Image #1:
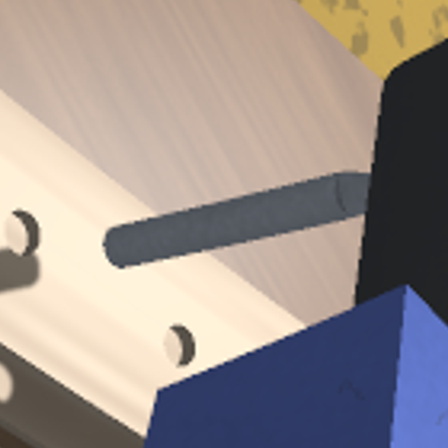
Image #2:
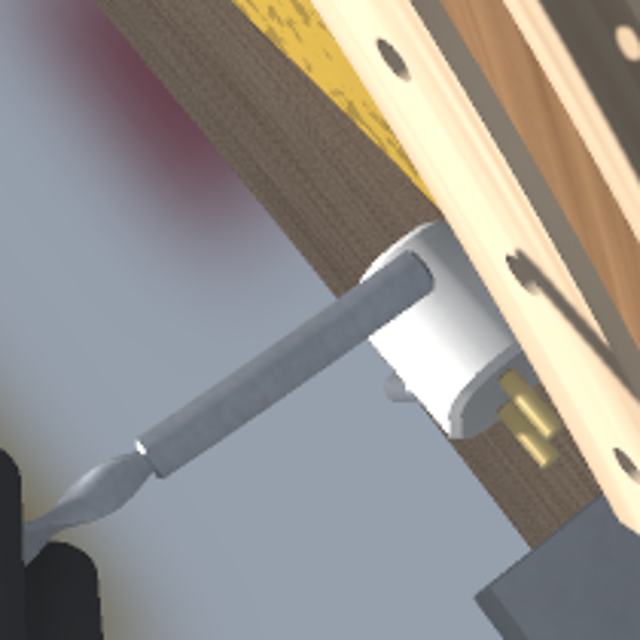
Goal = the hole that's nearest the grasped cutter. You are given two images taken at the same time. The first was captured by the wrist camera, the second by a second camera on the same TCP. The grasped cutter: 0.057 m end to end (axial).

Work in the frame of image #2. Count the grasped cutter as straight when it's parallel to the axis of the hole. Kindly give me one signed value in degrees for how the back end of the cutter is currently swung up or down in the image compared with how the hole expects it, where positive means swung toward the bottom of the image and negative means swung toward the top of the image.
-2°
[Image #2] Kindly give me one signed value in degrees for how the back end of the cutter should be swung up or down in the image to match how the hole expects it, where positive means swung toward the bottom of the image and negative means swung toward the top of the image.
+2°
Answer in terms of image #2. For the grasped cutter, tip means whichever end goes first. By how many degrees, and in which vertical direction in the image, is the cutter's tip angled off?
2° down
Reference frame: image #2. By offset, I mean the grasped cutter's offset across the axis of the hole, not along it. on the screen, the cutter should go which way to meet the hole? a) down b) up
a
